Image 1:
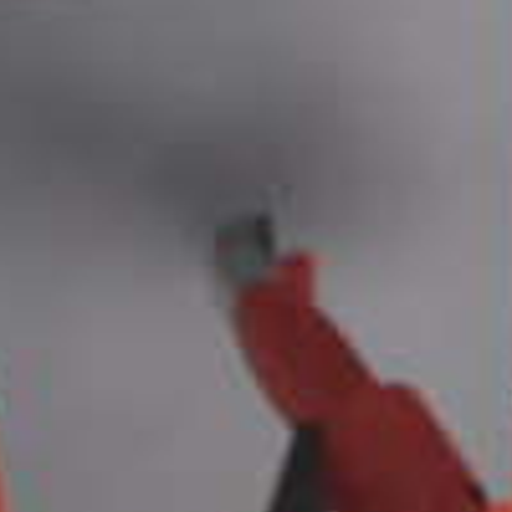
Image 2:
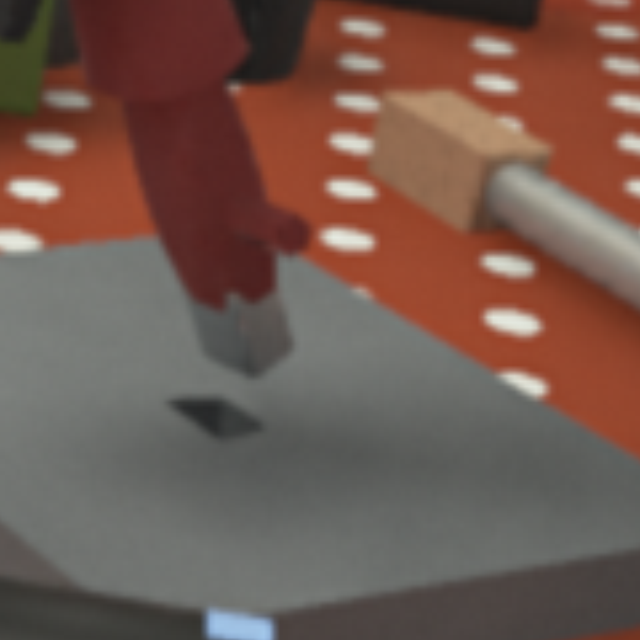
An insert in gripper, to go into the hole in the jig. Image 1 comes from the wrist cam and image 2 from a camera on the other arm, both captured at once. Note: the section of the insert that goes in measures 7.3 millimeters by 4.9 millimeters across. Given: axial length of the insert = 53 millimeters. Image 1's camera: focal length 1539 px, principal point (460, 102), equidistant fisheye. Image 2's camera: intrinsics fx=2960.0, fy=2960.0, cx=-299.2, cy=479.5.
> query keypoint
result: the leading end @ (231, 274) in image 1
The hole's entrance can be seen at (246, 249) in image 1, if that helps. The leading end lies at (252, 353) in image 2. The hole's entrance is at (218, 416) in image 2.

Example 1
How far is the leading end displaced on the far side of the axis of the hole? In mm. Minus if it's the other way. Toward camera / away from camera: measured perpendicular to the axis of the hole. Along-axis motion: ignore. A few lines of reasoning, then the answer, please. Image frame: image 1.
Image 1: leading end at (231, 274), hole at (246, 249)
Image 2: leading end at (252, 353), hole at (218, 416)
Let g be the gap along the axis, d the offset away from image 1's camera, and s the offset to the right in image 1
s ≈ -1.6 mm
In image 1 it looks 2.2 mm out along the axis: 0.52 g + 0.86 d + 0.01 s = 2.2
In image 2 it looks 5.2 mm out along the axis: 0.92 g + 0.31 d - 0.24 s = 5.2
Solving: g = 5.5 mm, d = -0.7 mm
So: -0.7
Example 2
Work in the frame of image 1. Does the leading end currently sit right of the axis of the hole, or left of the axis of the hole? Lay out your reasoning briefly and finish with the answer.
Leading end at (231, 274), hole at (246, 249)
Gap along the axis ≈ 5.5 mm
Pushed straight in, it lands at (229, 244)
Its miss has a component of 16.3 px left
Scale that way ≈ 10.35 px/mm
Offset = 16.3 / 10.35 = 1.6 mm
So: left
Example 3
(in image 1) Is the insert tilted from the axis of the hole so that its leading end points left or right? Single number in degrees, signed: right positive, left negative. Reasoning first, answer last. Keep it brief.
Leading end at (231, 274)
30 mm back along its center line: (396, 480)
If it were straight, that would be at (242, 479)
The difference has a component of 155.7 px right
At about 12.73 px/mm, that's 155.7 / 12.73 = 12.2 mm
Its rear end leans asin(12.2 / 30) = 24° that way, so its leading end points left
So: -24
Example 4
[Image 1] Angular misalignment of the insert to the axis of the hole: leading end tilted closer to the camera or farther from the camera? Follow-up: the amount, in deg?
closer, 7 deg
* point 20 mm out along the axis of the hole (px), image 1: (254, 370)
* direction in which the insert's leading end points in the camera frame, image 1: [-0.54, -0.48, 0.69]
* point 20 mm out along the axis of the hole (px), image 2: (261, 176)
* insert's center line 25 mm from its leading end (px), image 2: (167, 70)
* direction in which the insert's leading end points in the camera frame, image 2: [0.34, 0.82, 0.47]
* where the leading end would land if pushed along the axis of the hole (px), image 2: (240, 418)
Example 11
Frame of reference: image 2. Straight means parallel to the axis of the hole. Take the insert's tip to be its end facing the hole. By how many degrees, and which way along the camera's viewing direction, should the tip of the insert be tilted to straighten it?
10° toward the camera
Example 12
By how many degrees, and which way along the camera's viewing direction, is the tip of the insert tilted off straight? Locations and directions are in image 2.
10° away from the camera
